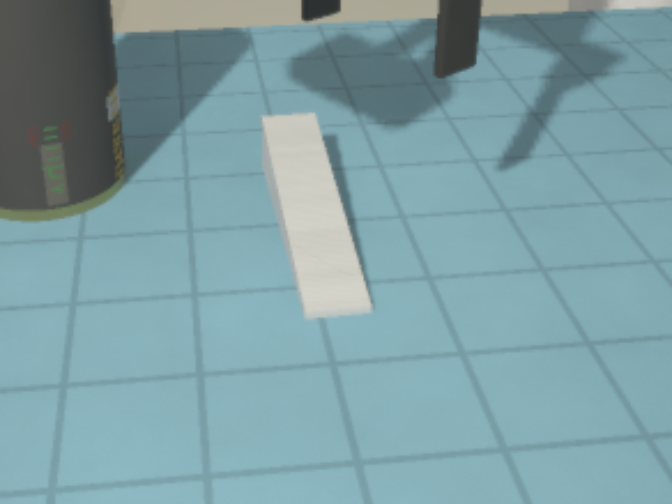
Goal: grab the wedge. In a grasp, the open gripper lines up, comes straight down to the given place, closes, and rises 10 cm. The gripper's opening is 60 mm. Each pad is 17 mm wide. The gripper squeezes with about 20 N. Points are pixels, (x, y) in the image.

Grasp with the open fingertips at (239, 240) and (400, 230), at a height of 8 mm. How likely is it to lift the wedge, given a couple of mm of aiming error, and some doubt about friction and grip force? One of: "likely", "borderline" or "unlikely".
likely
